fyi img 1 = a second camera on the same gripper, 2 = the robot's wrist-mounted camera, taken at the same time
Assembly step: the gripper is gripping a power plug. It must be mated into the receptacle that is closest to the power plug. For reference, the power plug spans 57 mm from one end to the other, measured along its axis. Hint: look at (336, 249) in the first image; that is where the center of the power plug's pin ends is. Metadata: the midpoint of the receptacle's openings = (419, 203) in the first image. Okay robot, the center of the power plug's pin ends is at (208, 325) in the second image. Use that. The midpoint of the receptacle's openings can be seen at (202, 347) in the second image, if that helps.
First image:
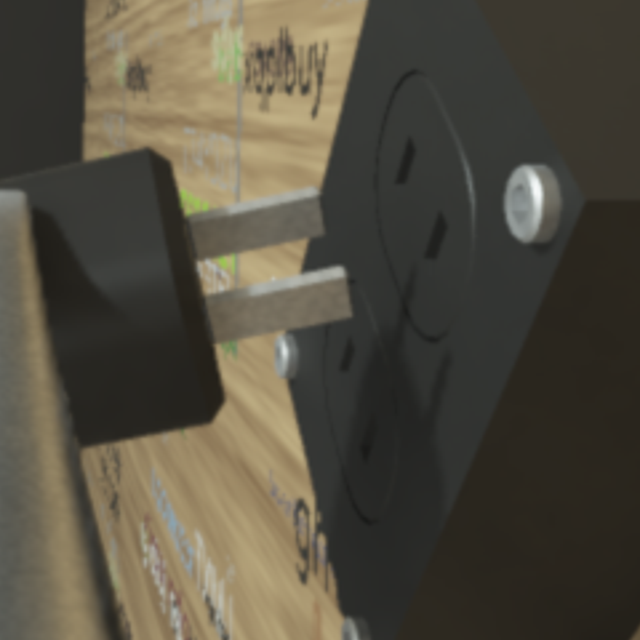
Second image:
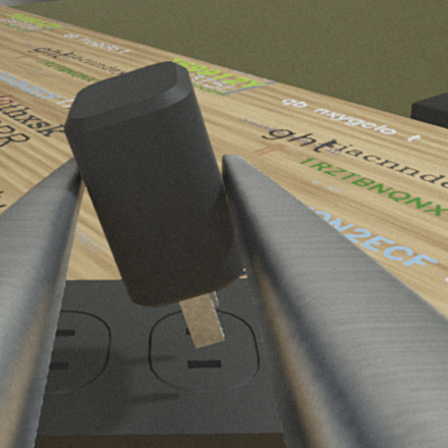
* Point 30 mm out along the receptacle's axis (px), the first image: (157, 202)
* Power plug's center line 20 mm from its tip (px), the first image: (155, 287)
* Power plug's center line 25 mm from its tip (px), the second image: (174, 229)
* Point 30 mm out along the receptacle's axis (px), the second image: (203, 233)
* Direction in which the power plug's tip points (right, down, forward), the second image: [0.30, 0.89, 0.35]
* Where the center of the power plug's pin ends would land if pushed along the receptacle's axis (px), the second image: (207, 369)
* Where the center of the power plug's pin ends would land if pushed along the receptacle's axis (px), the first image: (441, 249)
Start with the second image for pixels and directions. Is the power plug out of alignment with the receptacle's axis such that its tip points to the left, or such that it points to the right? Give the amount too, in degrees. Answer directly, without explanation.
17 degrees right
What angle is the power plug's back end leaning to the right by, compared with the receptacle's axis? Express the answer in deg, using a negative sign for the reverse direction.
-17
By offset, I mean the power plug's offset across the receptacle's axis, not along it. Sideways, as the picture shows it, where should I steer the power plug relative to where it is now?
Further left
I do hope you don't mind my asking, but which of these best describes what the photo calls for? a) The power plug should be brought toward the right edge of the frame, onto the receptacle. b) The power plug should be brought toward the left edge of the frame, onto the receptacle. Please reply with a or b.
b
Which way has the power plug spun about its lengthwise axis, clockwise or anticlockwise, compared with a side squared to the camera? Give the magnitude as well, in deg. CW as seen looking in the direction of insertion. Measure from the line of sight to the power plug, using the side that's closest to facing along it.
7 degrees clockwise
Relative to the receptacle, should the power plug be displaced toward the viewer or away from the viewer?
Away from the viewer
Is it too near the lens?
Yes
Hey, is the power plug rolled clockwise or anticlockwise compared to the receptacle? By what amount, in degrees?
1 degree anticlockwise
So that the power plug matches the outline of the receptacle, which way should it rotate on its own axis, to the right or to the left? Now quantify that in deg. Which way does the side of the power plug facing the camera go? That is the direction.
1 degree left
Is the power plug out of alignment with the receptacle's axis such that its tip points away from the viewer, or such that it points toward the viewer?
Away
